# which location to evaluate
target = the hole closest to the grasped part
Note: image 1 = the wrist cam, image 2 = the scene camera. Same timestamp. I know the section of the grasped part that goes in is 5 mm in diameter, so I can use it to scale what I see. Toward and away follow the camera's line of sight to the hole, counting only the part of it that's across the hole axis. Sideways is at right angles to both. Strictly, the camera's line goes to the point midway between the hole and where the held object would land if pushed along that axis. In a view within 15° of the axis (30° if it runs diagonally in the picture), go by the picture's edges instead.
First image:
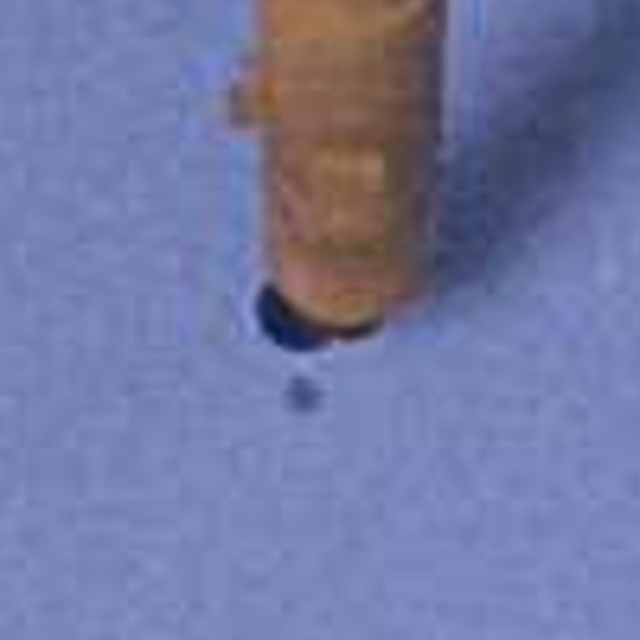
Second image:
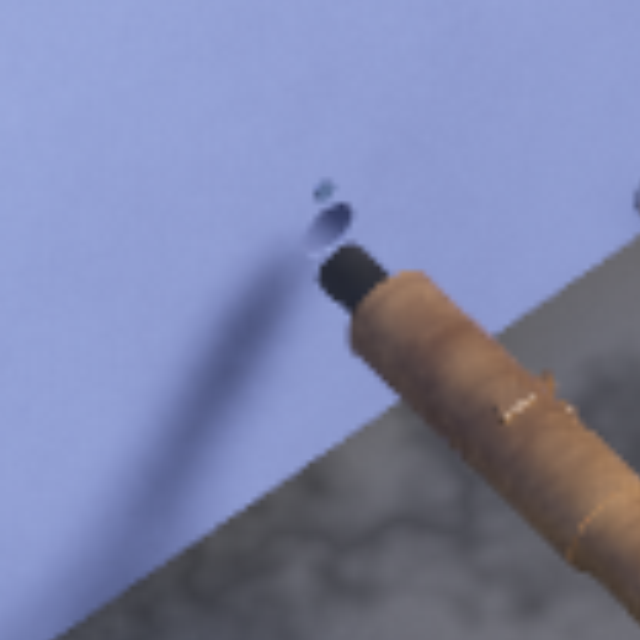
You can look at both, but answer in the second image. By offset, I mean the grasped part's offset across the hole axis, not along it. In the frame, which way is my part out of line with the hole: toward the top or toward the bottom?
bottom
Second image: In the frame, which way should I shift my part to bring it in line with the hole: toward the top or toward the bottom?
top
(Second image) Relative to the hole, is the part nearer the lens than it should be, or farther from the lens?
Nearer
